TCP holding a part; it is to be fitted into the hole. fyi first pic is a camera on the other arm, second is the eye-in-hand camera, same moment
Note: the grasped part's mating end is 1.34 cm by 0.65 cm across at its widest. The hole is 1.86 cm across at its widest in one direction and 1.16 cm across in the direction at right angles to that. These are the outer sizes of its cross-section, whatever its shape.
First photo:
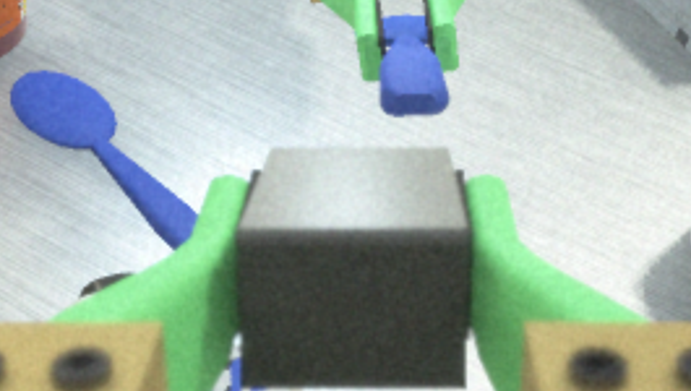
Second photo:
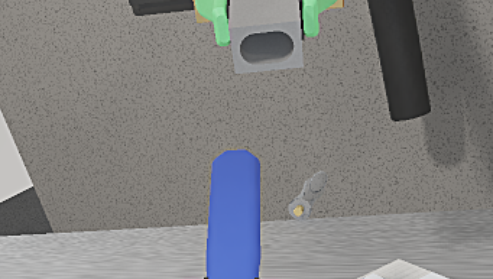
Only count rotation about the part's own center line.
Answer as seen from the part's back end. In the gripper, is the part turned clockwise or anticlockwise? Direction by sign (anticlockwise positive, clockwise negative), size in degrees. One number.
5

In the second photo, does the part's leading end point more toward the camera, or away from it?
Away

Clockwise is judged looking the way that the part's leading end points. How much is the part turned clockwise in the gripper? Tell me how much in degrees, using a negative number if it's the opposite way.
-5

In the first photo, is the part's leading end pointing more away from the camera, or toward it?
Toward

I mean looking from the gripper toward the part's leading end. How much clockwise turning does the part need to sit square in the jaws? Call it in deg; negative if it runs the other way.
5
